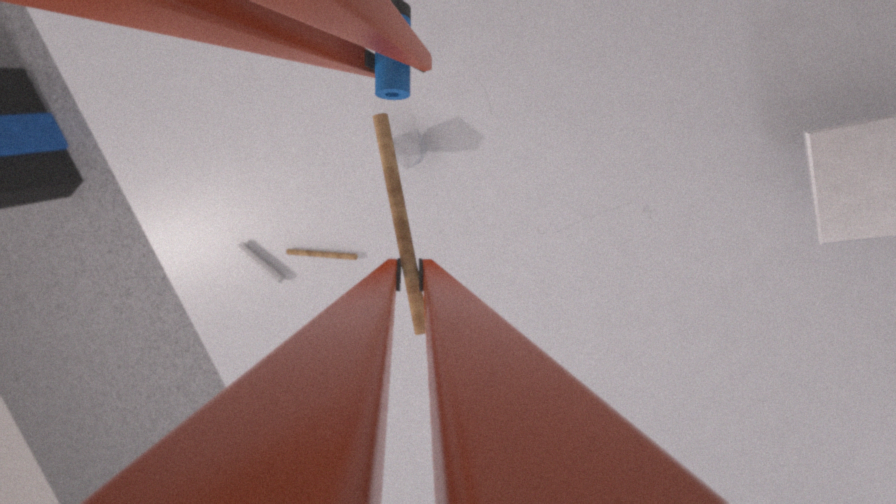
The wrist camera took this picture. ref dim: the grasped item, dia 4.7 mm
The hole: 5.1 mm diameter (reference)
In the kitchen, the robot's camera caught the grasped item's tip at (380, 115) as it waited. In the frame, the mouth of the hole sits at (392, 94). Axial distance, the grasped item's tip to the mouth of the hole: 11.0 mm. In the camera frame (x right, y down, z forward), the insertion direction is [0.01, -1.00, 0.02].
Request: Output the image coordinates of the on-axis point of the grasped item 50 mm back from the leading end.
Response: (411, 278)
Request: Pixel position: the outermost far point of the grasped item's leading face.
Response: (380, 117)
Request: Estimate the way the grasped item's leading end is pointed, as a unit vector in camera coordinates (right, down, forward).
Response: [-0.19, -0.98, -0.02]
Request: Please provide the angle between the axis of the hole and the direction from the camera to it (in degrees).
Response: 72 degrees
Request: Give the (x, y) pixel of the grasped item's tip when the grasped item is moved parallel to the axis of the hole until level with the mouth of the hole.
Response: (380, 79)
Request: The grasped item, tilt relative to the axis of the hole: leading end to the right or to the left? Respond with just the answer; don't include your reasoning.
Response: Left
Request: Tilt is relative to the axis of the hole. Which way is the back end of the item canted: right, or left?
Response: It's canted right.
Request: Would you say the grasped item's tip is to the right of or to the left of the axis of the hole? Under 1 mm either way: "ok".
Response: Left
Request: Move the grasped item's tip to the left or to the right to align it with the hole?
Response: Right
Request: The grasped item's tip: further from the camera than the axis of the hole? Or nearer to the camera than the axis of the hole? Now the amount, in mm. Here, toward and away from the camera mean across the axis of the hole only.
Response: Nearer, 14.2 mm
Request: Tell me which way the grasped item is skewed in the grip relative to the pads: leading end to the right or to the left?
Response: Left
